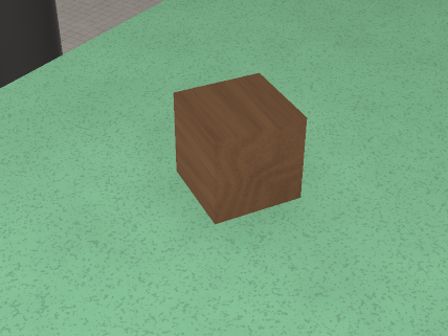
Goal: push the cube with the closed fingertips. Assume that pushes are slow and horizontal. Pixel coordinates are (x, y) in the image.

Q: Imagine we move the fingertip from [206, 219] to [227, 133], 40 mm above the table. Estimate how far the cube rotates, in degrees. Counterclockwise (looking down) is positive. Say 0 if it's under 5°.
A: -22
